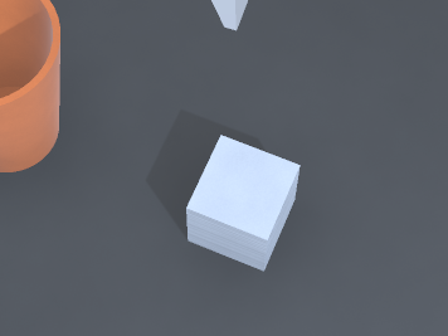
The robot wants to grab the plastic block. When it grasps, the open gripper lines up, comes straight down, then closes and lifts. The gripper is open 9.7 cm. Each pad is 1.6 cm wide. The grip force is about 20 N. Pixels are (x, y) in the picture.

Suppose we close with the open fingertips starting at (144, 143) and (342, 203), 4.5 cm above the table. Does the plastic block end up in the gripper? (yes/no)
no
